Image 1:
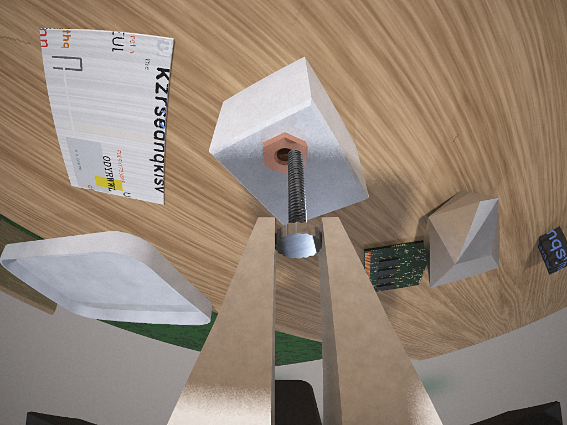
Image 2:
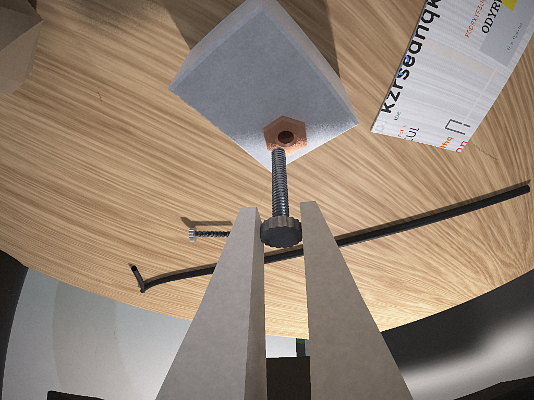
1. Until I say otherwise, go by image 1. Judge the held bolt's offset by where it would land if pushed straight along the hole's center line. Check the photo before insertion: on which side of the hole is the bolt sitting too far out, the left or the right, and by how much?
The right, 3 mm
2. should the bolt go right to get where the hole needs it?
no
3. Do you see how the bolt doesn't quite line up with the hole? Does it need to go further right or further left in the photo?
It needs to go further left.
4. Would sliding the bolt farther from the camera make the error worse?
No
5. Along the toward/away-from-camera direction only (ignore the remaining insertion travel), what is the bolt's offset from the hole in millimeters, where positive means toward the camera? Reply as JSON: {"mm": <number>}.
{"mm": 3}
